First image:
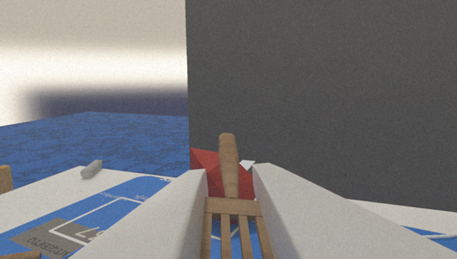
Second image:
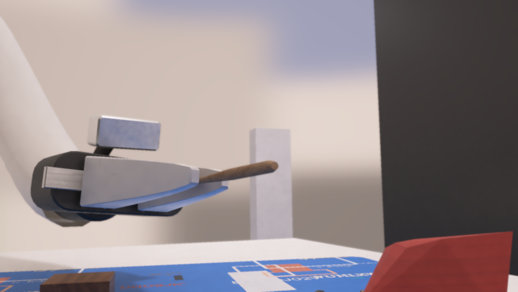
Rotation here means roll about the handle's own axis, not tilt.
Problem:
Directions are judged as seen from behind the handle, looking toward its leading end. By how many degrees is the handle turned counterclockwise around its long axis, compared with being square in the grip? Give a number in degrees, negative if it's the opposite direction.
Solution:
-11

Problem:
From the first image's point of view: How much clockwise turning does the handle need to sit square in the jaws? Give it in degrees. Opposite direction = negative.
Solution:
-11

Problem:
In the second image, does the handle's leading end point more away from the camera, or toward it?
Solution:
toward

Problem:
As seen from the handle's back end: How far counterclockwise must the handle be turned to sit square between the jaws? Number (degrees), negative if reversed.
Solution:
11
